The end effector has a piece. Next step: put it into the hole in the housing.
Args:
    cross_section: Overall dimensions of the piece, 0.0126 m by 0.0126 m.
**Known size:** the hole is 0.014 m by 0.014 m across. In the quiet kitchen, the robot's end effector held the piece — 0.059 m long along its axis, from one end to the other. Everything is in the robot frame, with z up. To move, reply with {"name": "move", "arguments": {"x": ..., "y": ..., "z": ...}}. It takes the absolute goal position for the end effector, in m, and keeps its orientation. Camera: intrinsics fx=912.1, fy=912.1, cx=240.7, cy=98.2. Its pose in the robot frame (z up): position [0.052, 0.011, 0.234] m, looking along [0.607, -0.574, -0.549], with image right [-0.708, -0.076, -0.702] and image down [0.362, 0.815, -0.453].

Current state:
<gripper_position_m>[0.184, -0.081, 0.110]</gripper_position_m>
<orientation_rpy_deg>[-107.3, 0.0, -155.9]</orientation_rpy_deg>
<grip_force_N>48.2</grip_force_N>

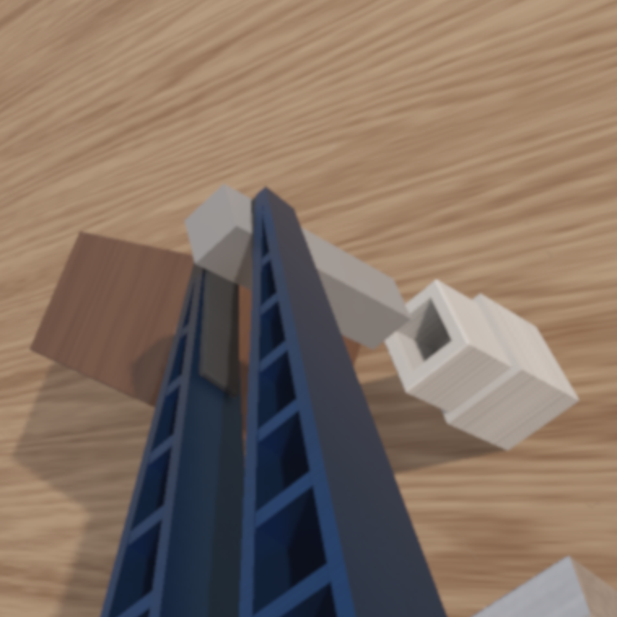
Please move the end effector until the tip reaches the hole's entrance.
{"name": "move", "arguments": {"x": 0.184, "y": -0.081, "z": 0.095}}
